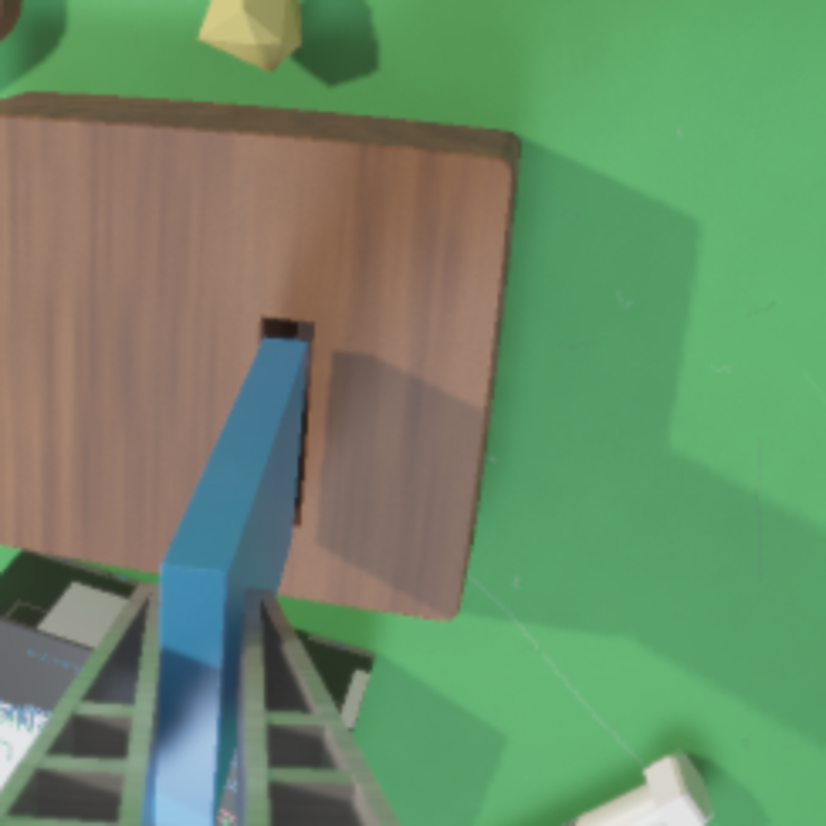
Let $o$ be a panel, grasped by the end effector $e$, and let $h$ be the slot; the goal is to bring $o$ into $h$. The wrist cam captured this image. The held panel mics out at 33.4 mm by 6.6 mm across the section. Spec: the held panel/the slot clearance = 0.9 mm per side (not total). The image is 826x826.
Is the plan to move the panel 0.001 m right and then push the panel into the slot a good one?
Not yet. That move goes the wrong way. Swing the panel's tail end 6° left, pivoting on its leading end. Move the panel 0.001 m left. Then push it straight in.
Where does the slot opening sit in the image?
[281, 425]
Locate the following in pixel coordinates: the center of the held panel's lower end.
[278, 441]
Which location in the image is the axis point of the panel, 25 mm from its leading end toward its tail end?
[255, 511]
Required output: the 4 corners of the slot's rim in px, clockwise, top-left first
[262, 317], [314, 324], [299, 526], [251, 519]
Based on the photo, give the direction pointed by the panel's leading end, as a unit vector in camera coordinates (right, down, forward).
[0.18, -0.38, 0.91]
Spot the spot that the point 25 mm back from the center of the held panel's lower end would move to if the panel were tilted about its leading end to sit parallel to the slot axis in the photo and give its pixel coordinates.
[237, 509]
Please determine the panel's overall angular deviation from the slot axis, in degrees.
6
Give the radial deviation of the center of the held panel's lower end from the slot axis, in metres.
0.001
